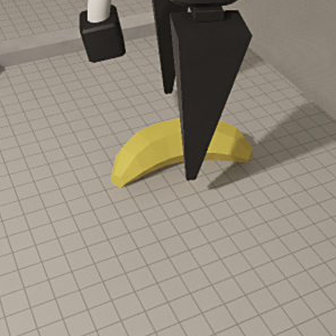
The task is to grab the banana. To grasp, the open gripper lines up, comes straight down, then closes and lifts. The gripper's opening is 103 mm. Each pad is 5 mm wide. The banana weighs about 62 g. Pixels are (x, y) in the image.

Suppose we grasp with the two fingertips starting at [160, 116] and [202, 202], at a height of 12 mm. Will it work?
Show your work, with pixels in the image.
Way in: clear.
The fingers overlap it by 17 mm from their tips.
Width at the pads: 34 mm
Once gripped, the pads press on it head-on.
Weight: about 62 g
Center of mass: [179, 145], 10 mm horizontally from the middle of where it's gripped
The pads can hold that.
Answer: Yes.
